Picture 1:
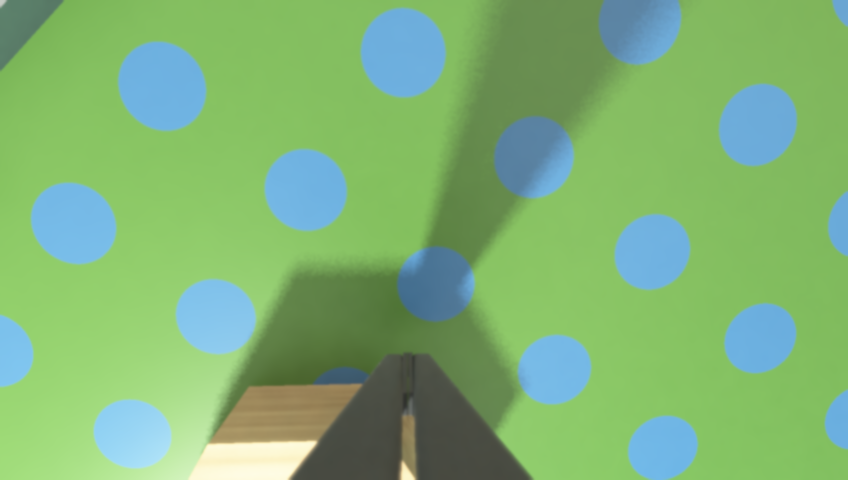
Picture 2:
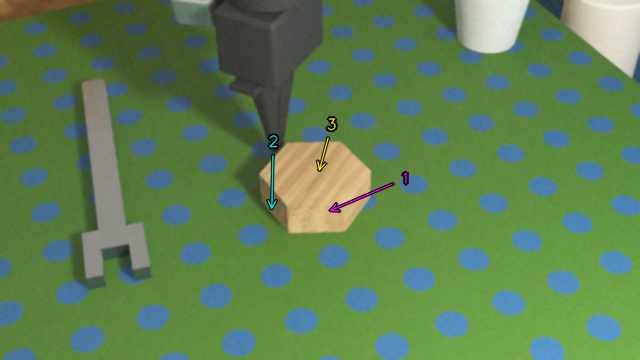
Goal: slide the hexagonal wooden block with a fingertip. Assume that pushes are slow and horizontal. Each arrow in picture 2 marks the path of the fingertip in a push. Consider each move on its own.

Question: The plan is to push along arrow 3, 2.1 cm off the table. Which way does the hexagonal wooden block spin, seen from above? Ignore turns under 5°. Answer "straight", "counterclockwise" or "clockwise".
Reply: straight

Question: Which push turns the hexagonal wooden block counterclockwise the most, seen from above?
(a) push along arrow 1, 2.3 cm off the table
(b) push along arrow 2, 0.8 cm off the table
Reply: (b)
